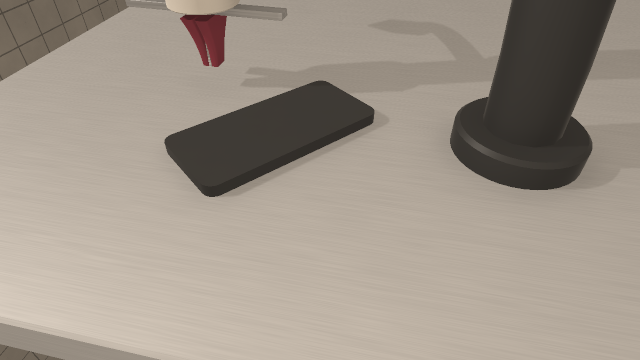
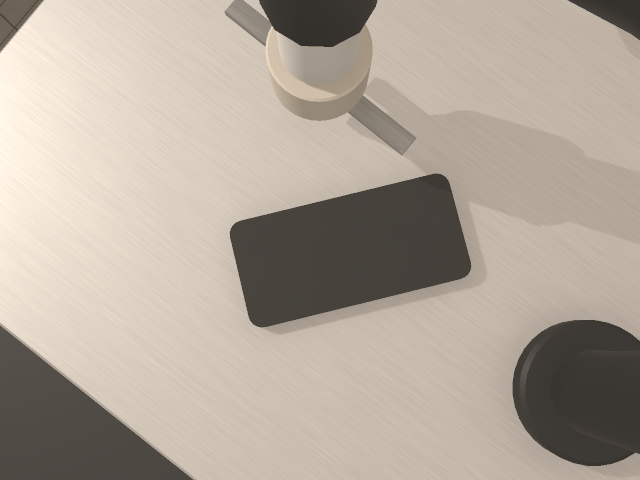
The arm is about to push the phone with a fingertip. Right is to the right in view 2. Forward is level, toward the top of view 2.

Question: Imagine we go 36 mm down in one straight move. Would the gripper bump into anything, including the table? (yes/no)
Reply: yes
